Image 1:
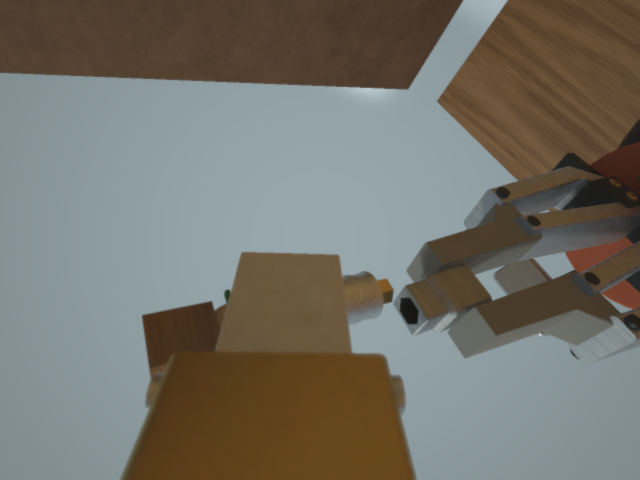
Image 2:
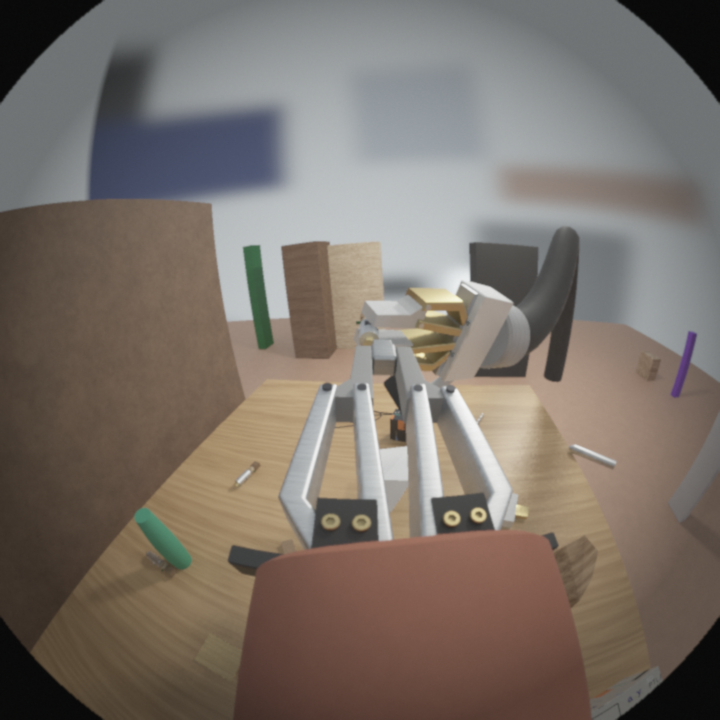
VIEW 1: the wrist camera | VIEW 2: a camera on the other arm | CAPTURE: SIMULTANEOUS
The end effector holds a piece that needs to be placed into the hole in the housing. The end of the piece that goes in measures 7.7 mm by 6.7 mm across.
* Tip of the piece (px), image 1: (385,290)
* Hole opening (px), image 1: (408,311)
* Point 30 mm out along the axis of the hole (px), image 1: (311,343)
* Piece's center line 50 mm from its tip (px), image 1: (204,334)
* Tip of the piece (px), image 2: (369,344)
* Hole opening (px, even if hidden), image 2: (381,346)
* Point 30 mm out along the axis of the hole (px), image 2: (379,327)
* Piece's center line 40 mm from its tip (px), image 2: (368,324)
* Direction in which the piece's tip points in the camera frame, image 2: [0.00, 0.45, -0.89]
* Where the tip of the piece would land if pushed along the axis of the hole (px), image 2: (369,347)
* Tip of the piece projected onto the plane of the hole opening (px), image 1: (396,287)
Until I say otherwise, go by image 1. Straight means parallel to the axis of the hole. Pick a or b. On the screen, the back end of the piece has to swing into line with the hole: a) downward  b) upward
a
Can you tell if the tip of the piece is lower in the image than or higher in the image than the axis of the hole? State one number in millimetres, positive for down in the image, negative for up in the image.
-7.2
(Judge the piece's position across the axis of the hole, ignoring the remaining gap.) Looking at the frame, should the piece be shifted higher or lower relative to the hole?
Lower
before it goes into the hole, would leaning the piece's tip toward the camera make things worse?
no
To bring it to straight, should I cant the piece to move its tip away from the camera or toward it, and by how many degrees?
Tip toward the camera, 4°
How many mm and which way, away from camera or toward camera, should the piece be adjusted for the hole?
2.0 mm toward the camera.
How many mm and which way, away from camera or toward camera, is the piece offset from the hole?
2.0 mm away from the camera.
